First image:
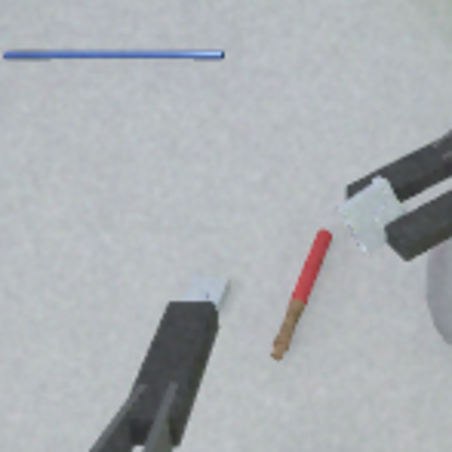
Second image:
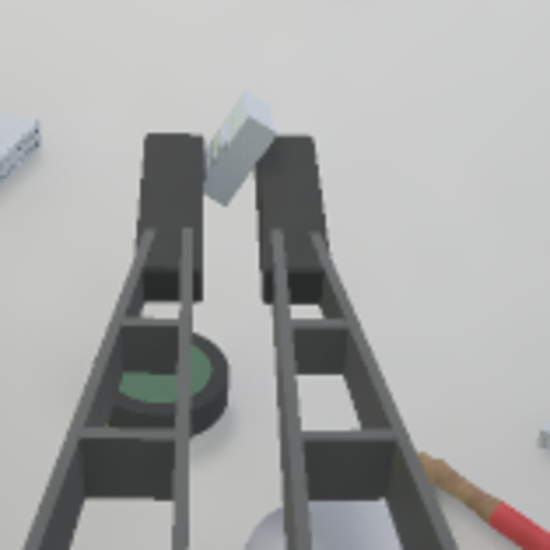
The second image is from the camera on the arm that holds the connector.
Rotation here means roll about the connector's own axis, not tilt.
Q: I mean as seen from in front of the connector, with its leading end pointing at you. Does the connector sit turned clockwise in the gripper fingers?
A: No

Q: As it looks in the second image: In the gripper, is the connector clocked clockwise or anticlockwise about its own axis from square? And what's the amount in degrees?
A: 31 degrees clockwise

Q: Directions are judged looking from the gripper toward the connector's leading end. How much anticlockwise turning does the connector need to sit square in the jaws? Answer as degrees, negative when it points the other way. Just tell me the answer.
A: 31

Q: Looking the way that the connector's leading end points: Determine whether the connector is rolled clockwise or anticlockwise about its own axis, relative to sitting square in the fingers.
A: Clockwise
